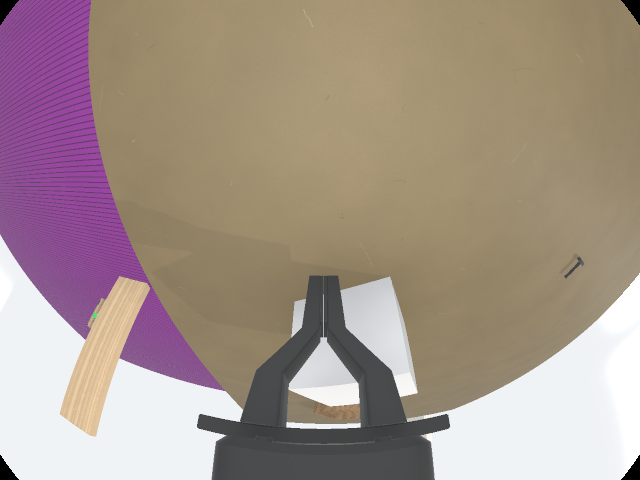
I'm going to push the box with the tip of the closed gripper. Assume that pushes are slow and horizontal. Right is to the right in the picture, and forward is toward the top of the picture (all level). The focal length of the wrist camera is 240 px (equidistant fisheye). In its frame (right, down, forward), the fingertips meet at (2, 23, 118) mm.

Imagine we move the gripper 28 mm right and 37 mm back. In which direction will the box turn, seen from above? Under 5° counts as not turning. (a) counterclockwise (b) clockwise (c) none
b

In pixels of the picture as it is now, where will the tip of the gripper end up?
(367, 321)

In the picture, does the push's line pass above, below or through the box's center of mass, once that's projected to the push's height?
Above it

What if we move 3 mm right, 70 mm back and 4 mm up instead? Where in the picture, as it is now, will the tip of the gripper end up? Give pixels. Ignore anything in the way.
(326, 348)

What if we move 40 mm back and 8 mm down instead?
(323, 313)
